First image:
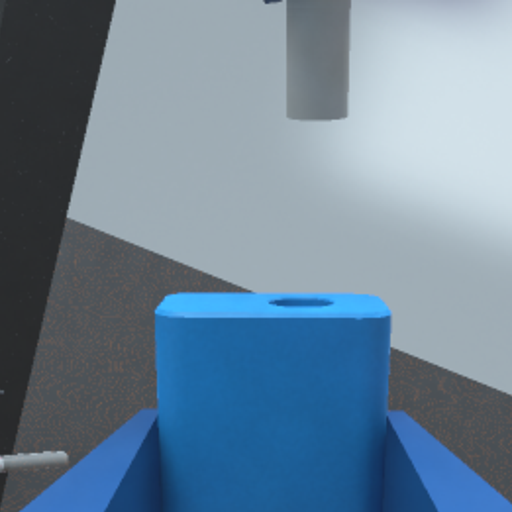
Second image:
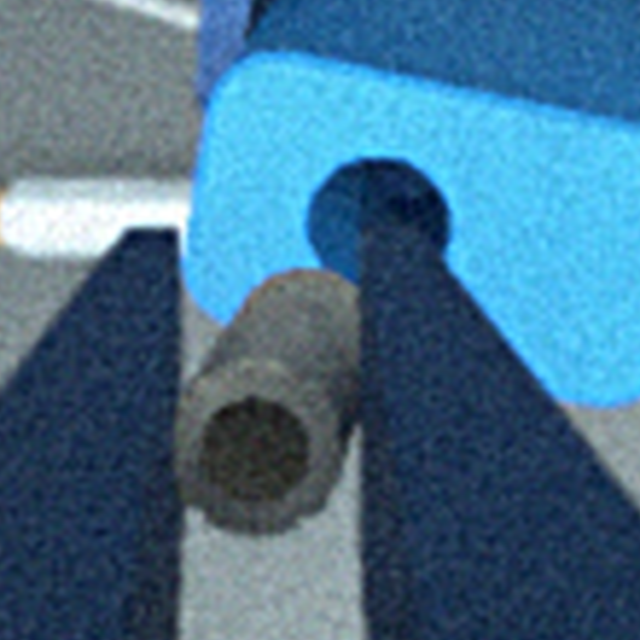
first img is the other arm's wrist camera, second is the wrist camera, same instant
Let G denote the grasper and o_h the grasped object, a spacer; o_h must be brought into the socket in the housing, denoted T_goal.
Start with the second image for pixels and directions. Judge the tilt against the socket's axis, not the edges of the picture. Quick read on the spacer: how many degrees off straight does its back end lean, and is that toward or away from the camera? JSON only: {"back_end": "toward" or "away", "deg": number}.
{"back_end": "toward", "deg": 9}
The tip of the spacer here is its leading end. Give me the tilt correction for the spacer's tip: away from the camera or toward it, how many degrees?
Toward the camera, 9°
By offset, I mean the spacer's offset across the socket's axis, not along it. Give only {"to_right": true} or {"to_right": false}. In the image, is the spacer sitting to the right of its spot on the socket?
{"to_right": false}
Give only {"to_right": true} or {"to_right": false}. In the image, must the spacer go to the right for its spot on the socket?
{"to_right": true}
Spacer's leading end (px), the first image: (317, 116)
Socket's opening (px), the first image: (301, 301)
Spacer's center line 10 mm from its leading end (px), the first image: (318, 29)
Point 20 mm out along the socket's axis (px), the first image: (303, 144)
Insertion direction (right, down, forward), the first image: [0.00, 0.95, 0.32]
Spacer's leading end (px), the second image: (304, 339)
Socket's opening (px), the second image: (378, 227)
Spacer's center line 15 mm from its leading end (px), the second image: (281, 391)
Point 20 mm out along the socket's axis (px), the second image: (342, 327)
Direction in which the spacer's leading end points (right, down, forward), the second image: [0.14, -0.19, 0.97]
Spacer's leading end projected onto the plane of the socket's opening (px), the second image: (351, 221)
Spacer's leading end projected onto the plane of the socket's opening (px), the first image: (313, 301)
